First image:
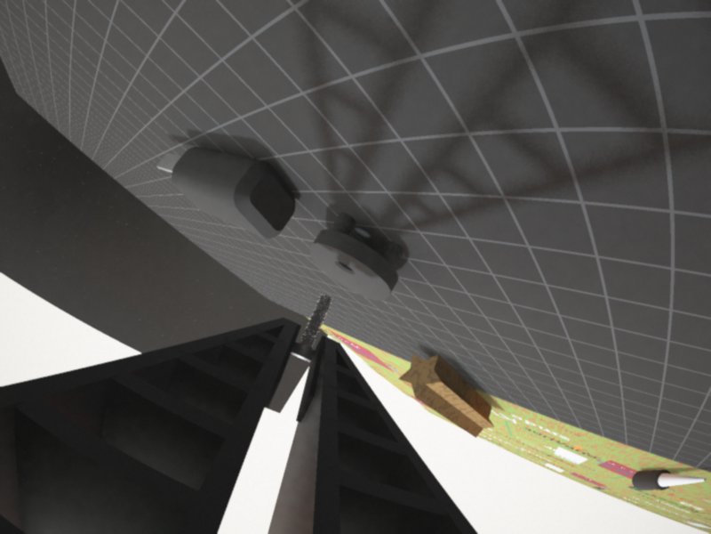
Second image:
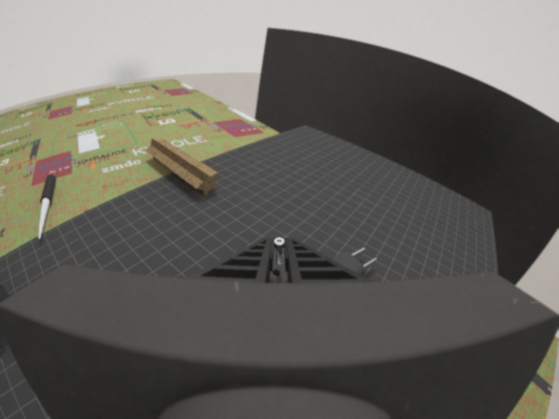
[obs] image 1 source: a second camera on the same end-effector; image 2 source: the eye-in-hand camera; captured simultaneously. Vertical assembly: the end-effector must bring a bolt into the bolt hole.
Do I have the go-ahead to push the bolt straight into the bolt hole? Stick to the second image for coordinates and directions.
No. Tilt the bolt's tail end 8° right, pivoting on its tip. Then push it straight in.

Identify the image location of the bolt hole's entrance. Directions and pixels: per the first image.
[344, 267]

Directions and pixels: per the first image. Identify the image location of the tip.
[327, 296]

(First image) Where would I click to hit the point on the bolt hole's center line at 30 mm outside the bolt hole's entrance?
[287, 359]

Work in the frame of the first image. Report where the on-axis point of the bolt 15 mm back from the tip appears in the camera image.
[305, 346]

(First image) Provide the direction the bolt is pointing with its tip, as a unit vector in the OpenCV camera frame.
[0.39, -0.88, 0.26]

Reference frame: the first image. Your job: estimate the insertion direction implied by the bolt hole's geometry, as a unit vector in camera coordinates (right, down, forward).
[0.51, -0.82, 0.26]

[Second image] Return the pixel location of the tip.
[278, 262]

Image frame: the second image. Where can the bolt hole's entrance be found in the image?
[276, 272]

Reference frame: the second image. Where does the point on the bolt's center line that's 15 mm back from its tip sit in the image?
[279, 245]

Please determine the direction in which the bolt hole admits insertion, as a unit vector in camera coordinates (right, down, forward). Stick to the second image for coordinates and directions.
[-0.15, 0.80, 0.58]

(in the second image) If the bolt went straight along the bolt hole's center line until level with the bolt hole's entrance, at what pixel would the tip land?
[276, 272]

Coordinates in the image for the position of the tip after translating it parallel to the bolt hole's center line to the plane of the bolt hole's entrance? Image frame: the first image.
[345, 267]
